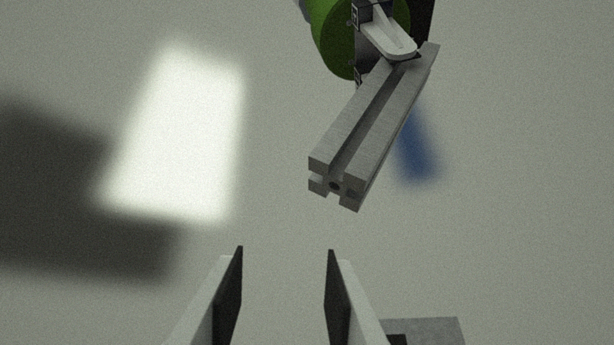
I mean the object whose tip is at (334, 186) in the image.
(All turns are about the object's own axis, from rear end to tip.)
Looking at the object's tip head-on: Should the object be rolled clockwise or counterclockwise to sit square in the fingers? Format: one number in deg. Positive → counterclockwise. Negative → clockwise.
10
